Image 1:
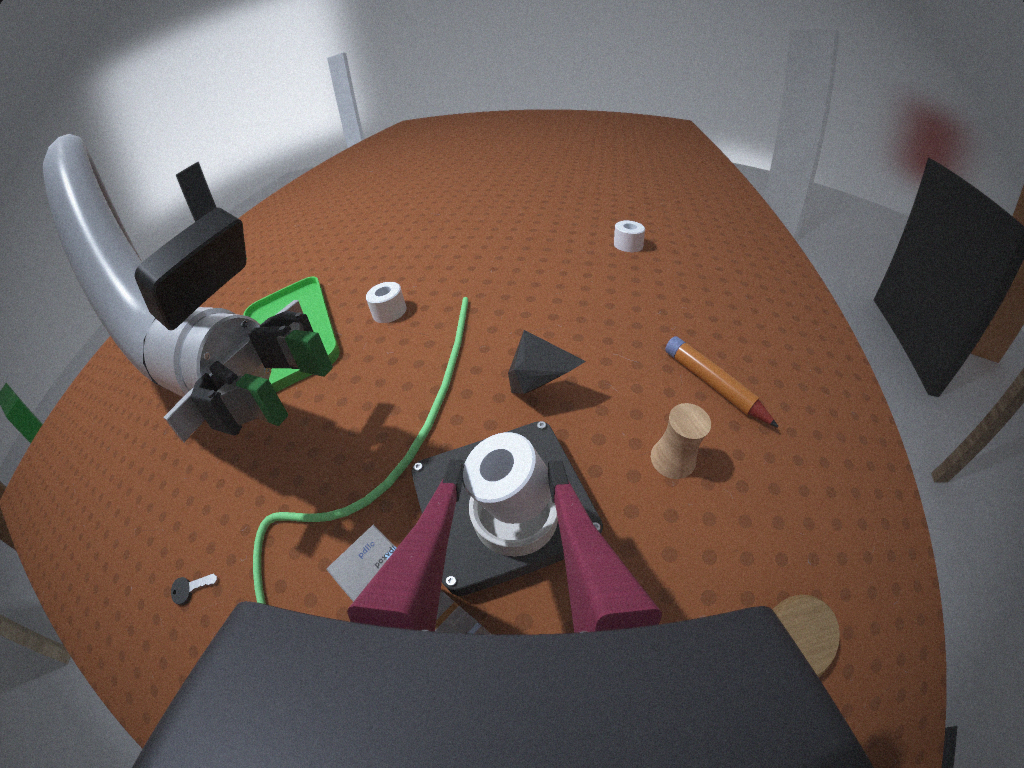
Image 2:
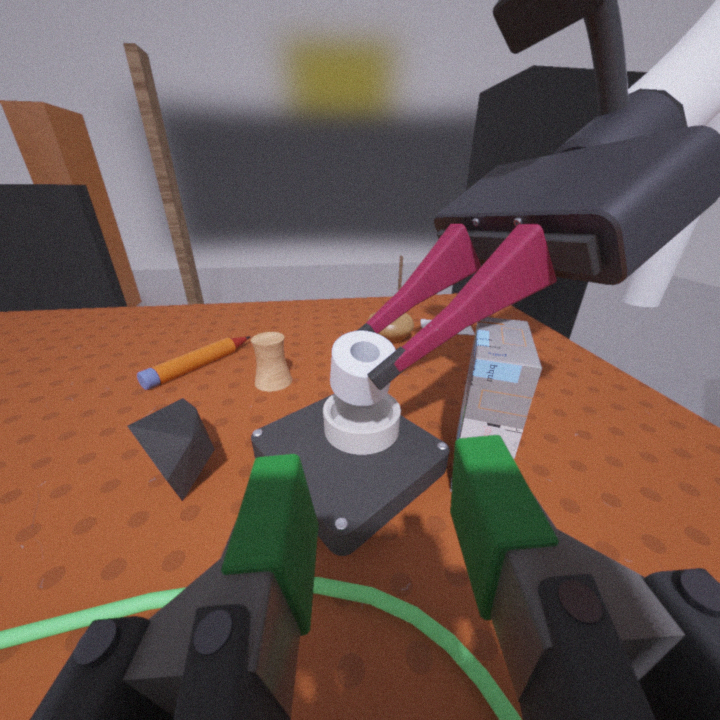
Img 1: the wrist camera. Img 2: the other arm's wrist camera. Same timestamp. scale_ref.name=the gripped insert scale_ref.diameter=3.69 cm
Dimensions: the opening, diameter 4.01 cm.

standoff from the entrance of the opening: 17.3 mm
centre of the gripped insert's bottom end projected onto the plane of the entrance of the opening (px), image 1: (520, 504)
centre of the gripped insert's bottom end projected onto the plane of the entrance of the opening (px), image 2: (359, 404)
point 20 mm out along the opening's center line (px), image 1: (510, 487)
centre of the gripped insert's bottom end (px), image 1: (518, 490)
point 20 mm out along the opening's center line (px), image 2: (362, 380)

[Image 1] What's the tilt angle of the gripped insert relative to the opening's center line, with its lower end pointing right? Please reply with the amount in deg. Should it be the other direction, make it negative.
19

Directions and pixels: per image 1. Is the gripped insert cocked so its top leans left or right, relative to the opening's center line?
left
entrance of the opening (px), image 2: (361, 407)
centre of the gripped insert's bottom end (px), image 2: (359, 381)
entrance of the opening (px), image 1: (513, 504)
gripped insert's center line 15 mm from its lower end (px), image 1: (506, 476)

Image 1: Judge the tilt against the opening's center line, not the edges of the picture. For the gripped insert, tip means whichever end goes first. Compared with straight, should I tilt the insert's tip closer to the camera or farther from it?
Farther from the camera.

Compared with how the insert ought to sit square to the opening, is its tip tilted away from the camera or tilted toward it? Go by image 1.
Toward it
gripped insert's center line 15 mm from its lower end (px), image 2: (362, 365)

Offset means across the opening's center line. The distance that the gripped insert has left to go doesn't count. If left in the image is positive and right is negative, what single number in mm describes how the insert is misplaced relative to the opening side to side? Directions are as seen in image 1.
-3.8 mm

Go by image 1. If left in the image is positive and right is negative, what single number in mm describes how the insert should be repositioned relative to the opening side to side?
+3.8 mm

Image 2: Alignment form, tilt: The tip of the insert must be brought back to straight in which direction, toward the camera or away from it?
The tip must be brought back 18° toward the camera.

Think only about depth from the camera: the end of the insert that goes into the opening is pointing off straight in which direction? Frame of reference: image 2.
Away from the camera
